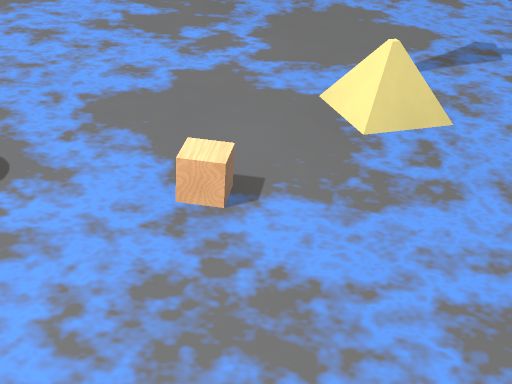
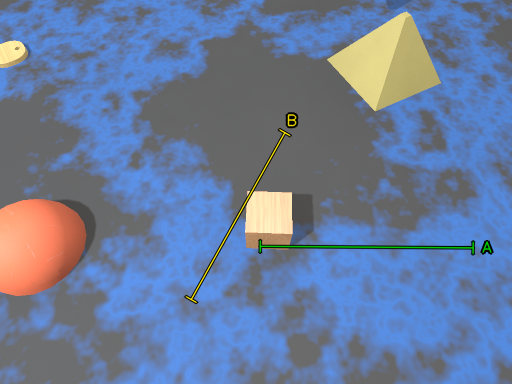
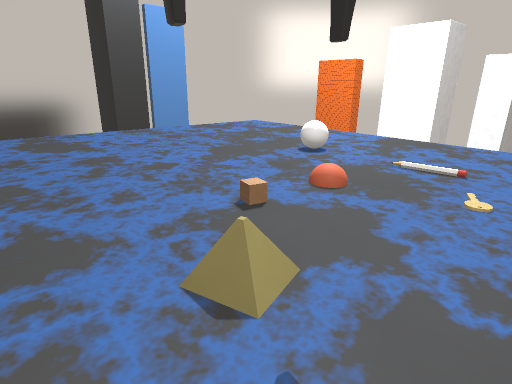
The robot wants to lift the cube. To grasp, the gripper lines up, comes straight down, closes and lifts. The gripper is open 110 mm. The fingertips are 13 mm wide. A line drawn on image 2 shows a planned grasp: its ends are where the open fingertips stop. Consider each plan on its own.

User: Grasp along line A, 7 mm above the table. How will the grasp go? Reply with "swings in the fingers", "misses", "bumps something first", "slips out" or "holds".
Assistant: bumps something first

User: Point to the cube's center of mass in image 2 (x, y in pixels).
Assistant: (268, 221)

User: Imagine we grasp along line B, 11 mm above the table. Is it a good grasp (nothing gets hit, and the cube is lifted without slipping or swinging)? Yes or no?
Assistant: No
